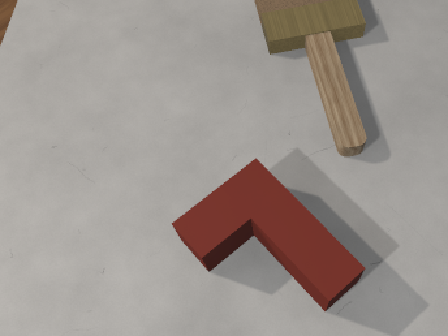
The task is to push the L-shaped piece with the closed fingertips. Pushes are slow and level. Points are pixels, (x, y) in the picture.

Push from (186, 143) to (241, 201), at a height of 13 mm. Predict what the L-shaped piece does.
It slides along with almost no turn.
